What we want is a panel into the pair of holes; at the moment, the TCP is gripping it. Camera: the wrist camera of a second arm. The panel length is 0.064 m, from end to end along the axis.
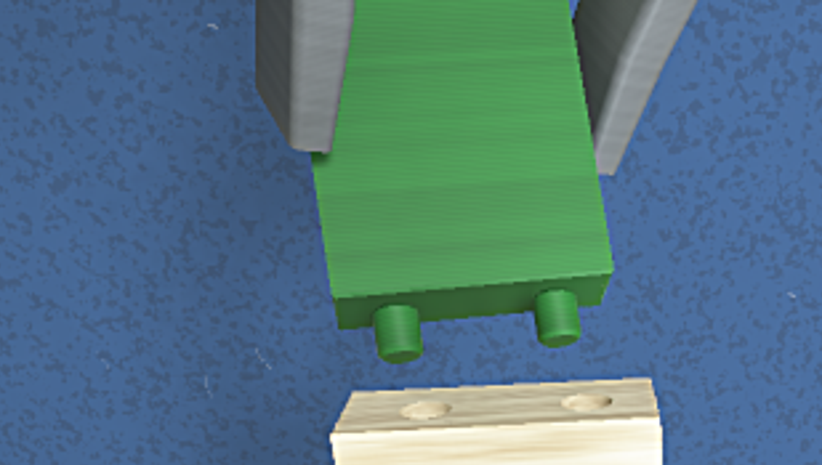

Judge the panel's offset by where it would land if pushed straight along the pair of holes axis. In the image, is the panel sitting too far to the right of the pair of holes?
No
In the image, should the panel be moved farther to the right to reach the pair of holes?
Yes
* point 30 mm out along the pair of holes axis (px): [485, 172]
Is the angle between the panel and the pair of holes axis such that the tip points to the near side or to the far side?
near side
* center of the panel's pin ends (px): [482, 349]
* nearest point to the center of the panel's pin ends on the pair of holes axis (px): [501, 358]
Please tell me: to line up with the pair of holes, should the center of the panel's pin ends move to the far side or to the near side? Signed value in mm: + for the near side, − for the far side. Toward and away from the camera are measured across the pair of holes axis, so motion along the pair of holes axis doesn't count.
+5
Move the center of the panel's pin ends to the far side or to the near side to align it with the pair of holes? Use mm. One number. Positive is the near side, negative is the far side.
+5
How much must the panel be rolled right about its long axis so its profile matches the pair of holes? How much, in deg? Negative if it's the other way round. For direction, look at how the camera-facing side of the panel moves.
-10
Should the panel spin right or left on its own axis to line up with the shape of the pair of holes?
left
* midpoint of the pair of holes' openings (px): [506, 406]
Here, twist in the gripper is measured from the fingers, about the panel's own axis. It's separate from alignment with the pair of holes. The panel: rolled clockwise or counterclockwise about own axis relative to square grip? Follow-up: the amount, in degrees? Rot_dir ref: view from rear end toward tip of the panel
clockwise, 22°
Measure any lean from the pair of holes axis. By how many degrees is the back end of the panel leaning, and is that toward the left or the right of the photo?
4°, toward the left.
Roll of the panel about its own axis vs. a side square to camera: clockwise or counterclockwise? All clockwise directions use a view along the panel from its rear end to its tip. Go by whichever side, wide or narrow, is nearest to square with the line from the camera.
counterclockwise
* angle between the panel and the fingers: 58°
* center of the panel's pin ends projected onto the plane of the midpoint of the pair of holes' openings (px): [486, 395]
